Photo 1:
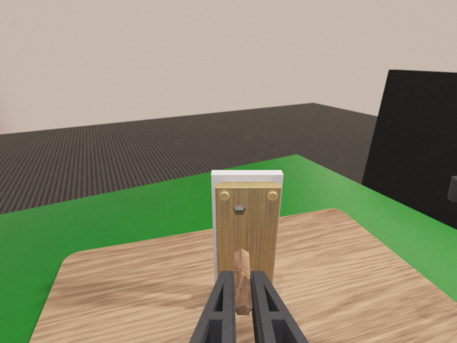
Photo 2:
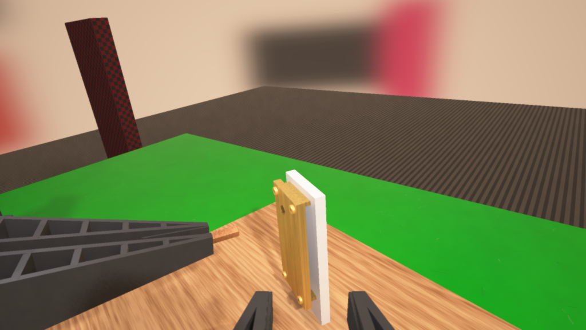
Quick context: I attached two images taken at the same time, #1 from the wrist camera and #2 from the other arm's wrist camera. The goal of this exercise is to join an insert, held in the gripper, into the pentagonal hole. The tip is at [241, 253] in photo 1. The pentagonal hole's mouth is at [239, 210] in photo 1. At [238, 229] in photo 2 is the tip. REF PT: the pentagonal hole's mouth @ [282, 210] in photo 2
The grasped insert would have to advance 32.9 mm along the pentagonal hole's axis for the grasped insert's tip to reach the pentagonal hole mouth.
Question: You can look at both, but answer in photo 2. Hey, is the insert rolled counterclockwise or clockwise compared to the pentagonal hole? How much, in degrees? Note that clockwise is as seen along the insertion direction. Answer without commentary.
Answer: 0°
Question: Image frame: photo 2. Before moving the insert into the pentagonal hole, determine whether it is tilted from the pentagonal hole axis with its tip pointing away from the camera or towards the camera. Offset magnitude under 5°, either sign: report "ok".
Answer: ok
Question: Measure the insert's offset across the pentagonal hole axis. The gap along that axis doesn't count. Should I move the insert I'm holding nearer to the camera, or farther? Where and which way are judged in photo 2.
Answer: I should move it nearer.
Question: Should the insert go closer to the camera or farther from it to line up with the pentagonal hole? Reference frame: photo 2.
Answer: Closer
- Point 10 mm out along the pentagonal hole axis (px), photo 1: [240, 219]
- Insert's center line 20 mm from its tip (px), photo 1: [242, 285]
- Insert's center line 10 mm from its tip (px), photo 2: [223, 234]
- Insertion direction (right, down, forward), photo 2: [0.91, -0.22, 0.35]
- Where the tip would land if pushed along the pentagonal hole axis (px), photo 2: [283, 216]
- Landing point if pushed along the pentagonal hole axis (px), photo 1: [239, 217]
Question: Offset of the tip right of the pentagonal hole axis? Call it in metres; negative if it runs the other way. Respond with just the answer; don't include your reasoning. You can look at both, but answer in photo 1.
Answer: -0.0006
